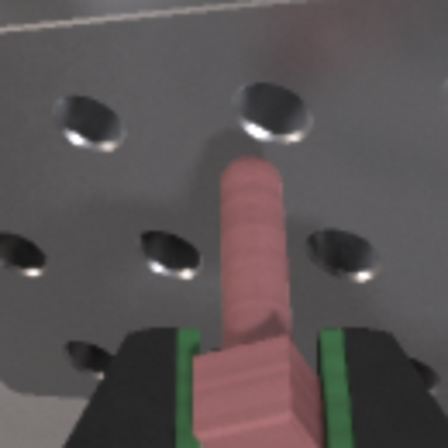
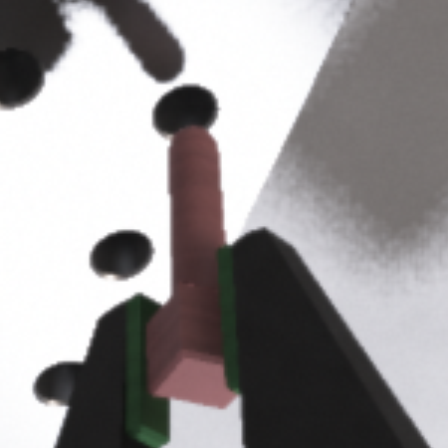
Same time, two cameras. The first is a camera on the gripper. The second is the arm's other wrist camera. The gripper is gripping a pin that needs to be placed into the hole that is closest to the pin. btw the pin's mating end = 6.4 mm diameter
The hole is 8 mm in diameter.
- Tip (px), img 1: (249, 162)
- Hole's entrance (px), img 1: (271, 113)
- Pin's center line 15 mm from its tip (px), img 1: (255, 289)
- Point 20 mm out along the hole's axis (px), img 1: (216, 269)
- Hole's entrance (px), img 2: (185, 113)
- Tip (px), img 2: (192, 132)
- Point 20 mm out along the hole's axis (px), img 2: (229, 223)
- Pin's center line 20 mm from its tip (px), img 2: (200, 284)
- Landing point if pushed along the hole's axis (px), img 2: (181, 103)
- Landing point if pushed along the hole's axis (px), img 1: (264, 120)
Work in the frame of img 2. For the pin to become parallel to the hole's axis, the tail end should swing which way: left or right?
Right
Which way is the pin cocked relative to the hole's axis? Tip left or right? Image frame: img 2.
Right
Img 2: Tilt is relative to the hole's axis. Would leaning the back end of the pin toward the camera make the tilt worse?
No
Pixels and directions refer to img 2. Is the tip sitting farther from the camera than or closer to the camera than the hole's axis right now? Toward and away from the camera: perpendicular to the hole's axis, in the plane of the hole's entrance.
Closer
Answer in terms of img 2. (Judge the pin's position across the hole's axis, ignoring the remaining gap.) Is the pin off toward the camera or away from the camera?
toward the camera
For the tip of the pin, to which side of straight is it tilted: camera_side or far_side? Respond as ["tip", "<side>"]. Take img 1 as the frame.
["tip", "far_side"]
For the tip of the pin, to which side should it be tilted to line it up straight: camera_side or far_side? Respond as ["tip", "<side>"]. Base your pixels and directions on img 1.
["tip", "camera_side"]
